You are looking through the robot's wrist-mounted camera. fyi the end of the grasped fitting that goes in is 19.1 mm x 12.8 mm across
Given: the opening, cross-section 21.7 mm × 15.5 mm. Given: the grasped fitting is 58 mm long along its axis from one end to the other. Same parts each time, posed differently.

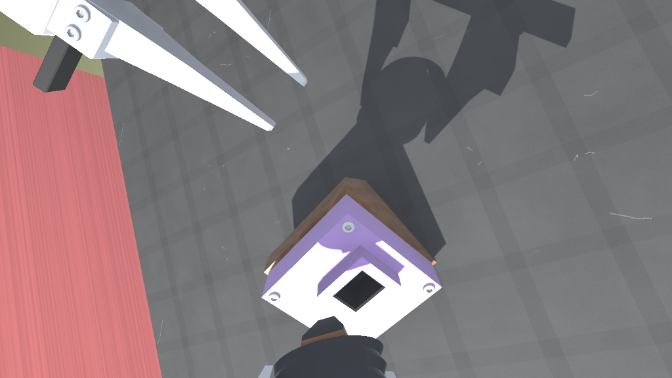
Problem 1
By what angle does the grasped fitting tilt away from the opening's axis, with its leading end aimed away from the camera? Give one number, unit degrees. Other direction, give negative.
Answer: 3

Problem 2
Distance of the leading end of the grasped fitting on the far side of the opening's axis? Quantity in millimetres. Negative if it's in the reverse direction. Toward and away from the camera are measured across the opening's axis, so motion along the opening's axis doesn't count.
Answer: -4.4

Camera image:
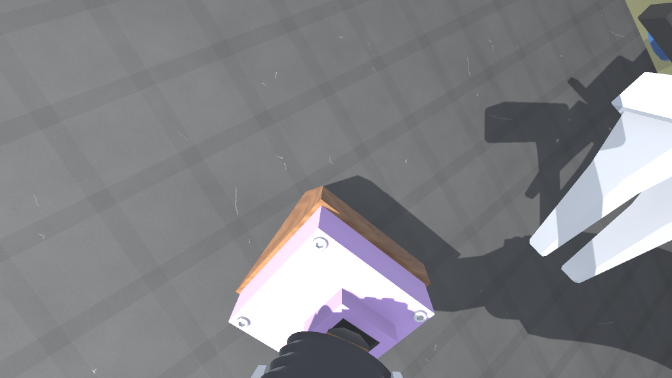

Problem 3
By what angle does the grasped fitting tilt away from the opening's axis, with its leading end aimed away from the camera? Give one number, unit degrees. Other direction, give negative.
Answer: 16

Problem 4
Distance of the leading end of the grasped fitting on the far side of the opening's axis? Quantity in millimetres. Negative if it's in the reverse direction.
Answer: -5.2

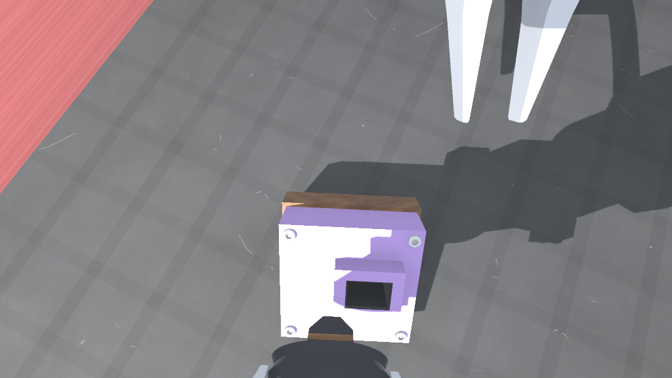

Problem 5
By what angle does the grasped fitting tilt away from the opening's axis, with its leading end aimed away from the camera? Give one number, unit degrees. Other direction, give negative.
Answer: -3

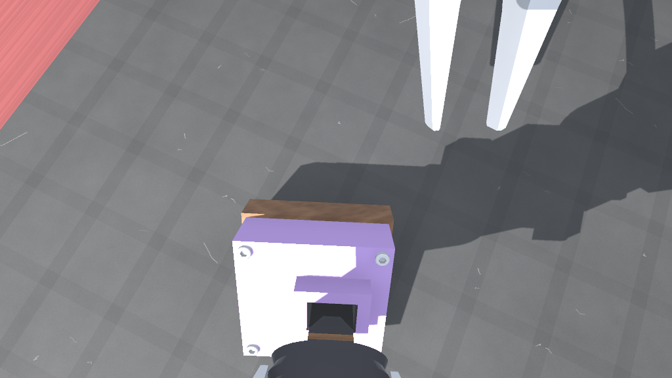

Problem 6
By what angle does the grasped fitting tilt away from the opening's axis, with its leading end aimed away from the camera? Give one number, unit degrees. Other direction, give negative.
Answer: 0

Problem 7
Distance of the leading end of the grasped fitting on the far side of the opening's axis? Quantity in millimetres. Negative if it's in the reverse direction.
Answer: 0.0

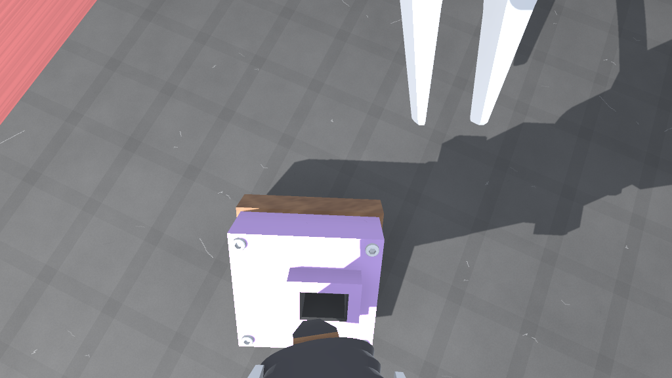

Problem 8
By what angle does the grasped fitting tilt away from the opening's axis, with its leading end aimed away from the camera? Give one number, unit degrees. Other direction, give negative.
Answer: 5

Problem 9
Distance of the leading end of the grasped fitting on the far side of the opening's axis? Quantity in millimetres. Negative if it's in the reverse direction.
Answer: 2.8

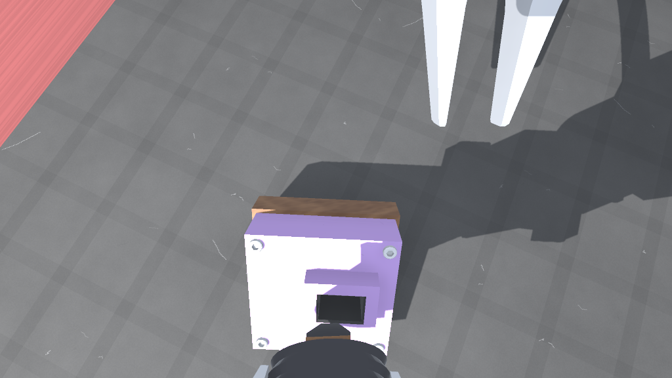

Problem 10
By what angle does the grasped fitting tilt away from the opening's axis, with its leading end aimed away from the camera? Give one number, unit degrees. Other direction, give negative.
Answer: 8

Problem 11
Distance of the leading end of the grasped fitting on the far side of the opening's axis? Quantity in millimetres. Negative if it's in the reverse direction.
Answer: 5.0
